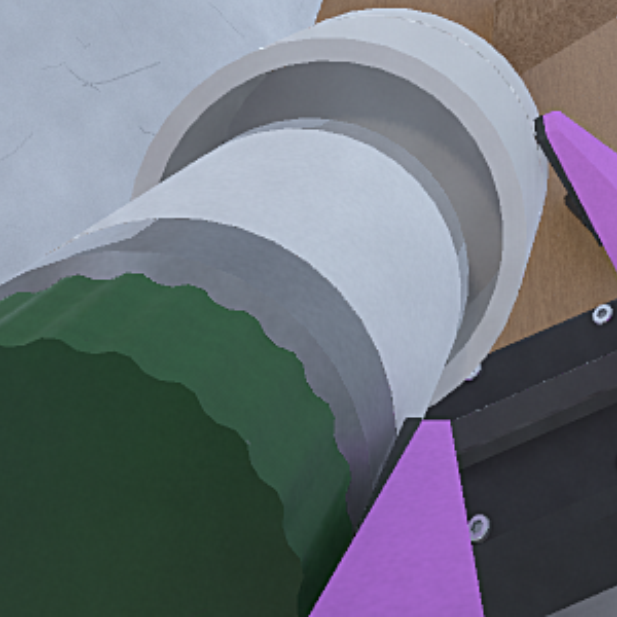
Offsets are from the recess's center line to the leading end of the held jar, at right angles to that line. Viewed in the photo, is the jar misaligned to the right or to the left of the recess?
Right
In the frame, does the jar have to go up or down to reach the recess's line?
It has to go up in the frame.
